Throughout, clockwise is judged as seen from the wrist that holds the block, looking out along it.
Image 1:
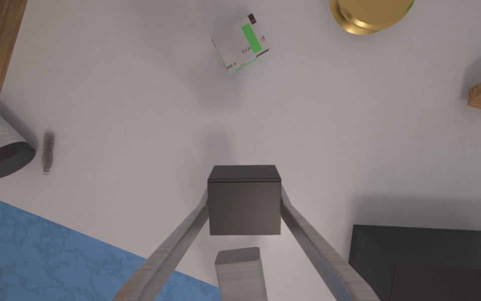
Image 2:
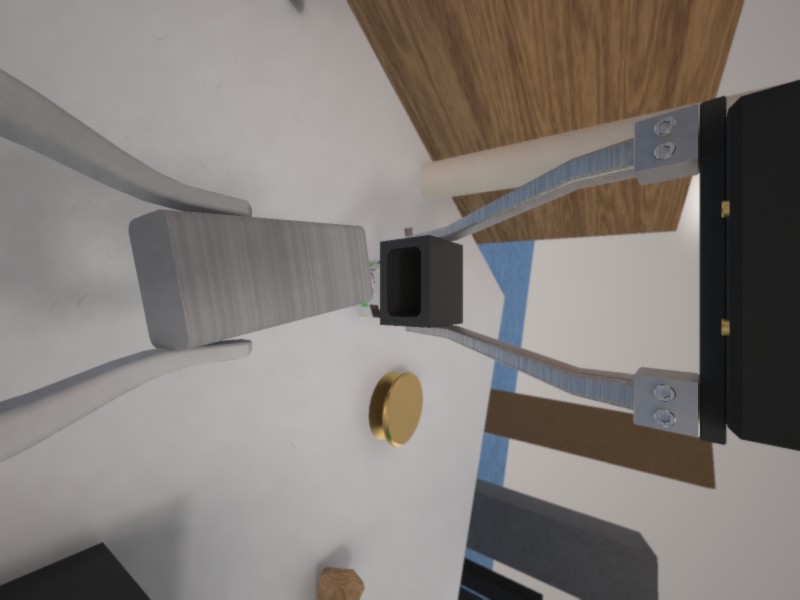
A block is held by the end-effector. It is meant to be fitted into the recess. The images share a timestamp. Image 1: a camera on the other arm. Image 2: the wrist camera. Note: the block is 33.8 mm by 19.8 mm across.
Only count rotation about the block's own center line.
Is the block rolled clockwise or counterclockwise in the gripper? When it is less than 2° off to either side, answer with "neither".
Counterclockwise
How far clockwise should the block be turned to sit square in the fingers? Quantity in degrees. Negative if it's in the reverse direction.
3.1
